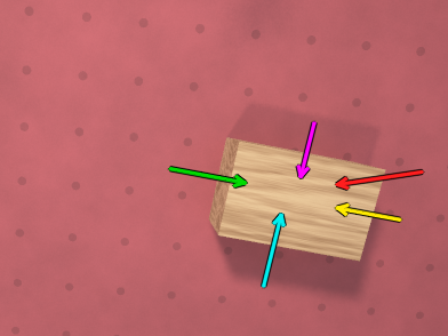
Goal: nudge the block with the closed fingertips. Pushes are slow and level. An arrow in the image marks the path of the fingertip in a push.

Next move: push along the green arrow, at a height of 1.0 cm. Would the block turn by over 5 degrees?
No
